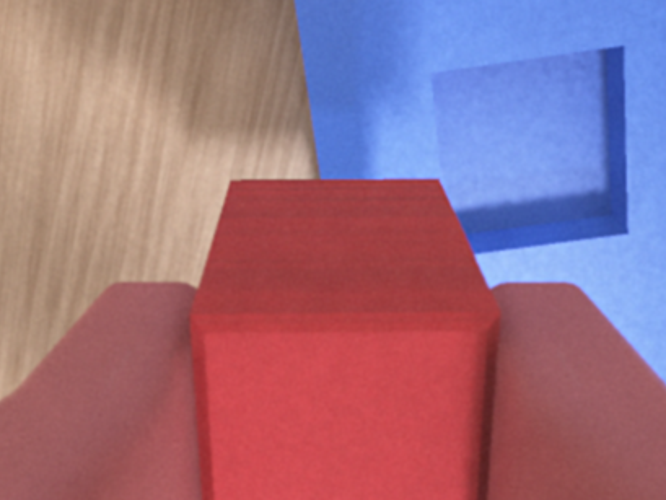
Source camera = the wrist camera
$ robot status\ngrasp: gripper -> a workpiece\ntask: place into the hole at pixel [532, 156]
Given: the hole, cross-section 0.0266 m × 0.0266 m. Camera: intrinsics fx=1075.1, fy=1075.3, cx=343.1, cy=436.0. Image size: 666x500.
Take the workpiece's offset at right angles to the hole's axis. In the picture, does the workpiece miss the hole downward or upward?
It misses downward in the picture.
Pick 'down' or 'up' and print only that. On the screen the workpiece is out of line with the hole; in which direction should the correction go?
up
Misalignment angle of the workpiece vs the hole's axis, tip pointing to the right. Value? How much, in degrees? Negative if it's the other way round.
-1
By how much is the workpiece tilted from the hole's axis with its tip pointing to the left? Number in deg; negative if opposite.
+1
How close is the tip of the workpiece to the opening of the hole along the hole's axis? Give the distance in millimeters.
Hard to tell when looking along the axis: probably 21 to 38 mm. A look from the side would help.
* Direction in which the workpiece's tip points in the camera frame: [-0.03, -0.44, 0.90]
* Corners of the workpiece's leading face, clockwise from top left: (241,187), (427,186), (421,359), (248,360)
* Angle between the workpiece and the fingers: 1 degree
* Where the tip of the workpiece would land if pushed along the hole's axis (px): (336,205)
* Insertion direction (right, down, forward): [0.00, -0.44, 0.90]
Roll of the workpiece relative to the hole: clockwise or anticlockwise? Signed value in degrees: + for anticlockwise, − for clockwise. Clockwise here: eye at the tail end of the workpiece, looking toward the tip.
-8
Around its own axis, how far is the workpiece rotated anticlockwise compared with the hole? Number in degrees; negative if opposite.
-8
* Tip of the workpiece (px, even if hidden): (335,276)
